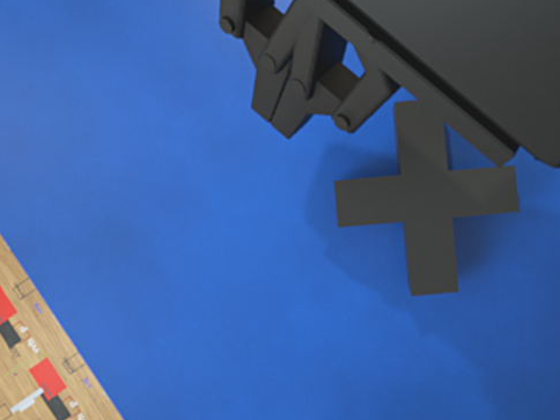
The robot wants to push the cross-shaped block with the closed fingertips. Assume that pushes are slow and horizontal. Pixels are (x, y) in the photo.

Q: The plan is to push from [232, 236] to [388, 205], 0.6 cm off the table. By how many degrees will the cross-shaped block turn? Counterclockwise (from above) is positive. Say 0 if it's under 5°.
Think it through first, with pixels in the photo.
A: In the photo, it goes mostly right.
The center of mass is at [423, 195].
The push's line passes through the center of mass.
Pushing right, through the center of mass, slides it with almost no turn.
Answer: 0
